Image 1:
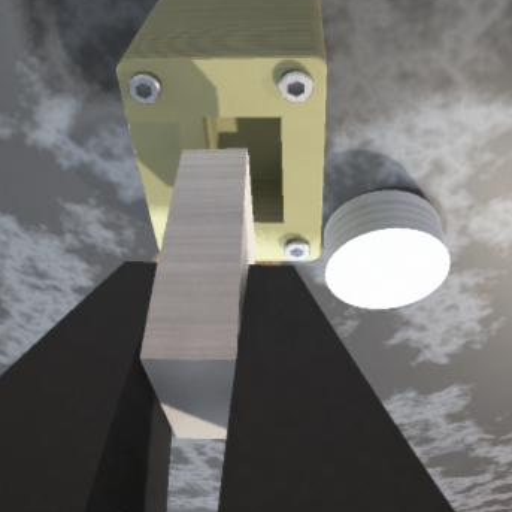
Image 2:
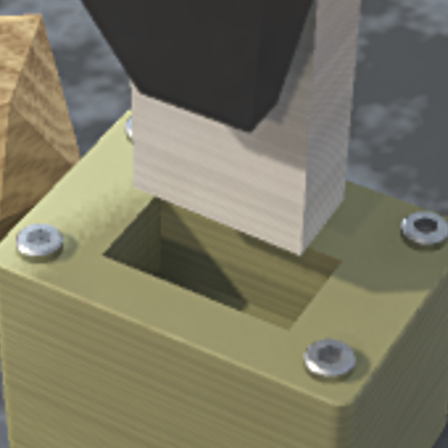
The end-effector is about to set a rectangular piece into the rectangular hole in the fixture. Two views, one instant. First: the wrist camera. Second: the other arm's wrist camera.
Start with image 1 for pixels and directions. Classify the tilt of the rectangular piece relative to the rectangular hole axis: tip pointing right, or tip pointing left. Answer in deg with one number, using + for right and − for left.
-2
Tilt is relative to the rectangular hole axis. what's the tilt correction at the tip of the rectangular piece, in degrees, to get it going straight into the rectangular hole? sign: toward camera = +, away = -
+2°
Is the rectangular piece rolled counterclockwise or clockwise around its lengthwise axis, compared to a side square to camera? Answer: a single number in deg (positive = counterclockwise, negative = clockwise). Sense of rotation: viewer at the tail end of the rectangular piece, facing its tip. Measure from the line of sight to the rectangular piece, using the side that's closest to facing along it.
10
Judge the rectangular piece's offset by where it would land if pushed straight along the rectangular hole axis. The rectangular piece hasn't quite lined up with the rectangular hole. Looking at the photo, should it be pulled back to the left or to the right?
It should be pulled back to the right.
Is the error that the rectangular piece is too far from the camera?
Yes
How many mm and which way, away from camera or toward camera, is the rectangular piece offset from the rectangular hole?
0.8 mm away from the camera.
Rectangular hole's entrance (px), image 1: (245, 174)
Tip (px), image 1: (221, 201)
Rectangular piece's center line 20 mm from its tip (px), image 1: (213, 279)
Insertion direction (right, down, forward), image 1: [0.00, -0.61, 0.79]
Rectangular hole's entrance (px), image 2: (221, 258)
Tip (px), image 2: (238, 193)
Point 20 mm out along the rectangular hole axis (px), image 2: (223, 141)
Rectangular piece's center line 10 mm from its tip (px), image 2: (239, 136)
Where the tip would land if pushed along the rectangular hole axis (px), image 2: (236, 239)
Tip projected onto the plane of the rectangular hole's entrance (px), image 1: (225, 174)
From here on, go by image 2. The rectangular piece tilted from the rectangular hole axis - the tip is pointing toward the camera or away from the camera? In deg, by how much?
Away, 3°
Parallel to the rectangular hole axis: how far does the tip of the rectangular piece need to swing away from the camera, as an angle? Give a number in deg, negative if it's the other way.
-3
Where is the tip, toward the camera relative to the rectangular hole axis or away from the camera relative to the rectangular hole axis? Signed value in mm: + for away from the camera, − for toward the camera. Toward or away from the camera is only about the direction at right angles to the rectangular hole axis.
3.7
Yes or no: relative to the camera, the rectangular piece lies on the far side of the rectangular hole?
Yes
